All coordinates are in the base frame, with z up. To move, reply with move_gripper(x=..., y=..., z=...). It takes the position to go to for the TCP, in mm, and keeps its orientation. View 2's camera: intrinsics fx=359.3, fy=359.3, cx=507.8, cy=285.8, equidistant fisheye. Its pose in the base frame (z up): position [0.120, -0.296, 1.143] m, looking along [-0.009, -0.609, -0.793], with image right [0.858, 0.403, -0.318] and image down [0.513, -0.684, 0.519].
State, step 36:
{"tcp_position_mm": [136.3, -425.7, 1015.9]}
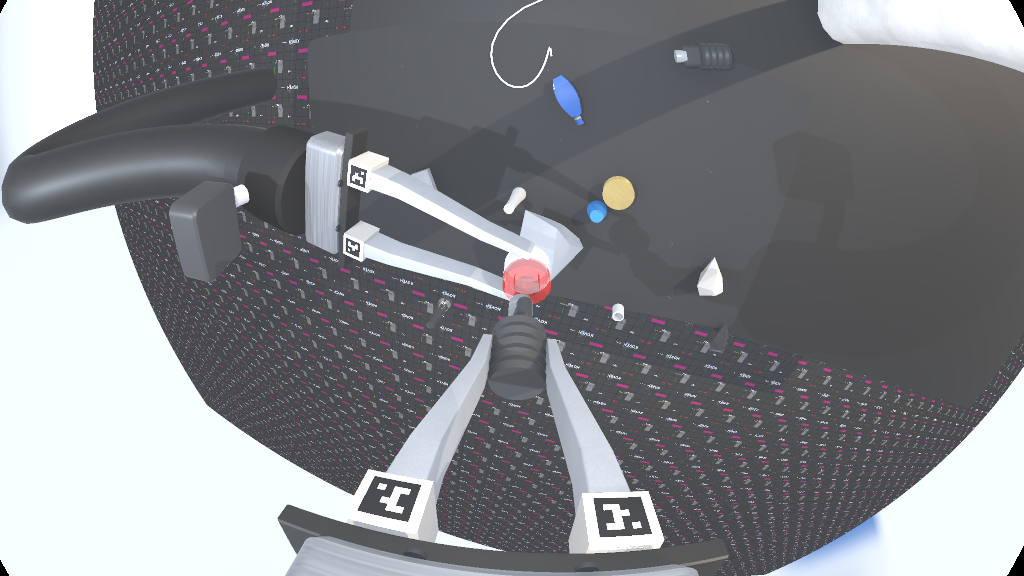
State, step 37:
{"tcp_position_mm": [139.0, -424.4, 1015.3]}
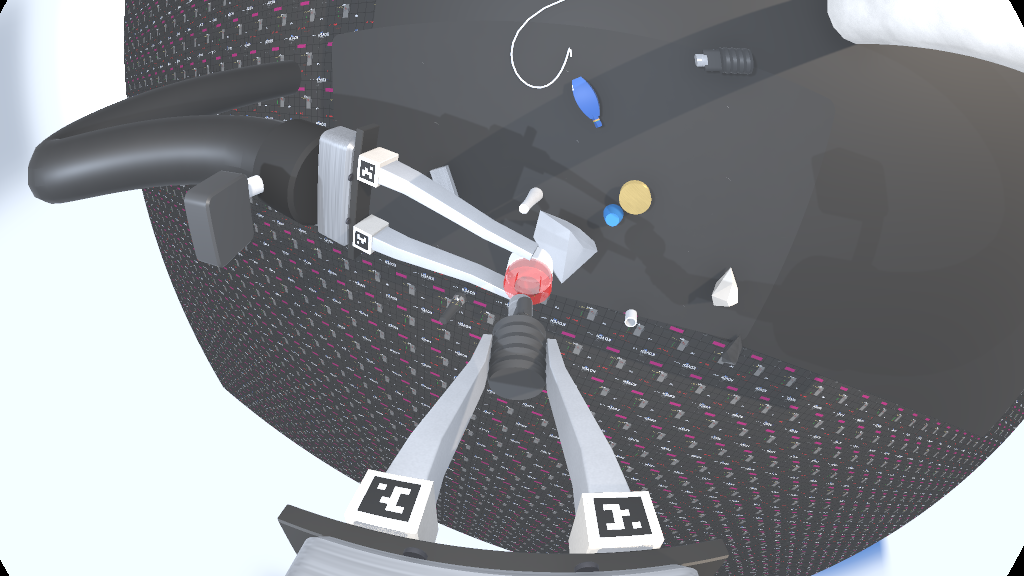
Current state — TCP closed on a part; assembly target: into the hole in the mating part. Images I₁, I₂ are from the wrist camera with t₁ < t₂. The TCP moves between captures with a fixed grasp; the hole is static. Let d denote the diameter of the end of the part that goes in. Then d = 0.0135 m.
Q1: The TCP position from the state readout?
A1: [139.0, -424.4, 1015.3]

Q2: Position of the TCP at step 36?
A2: [136.3, -425.7, 1015.9]
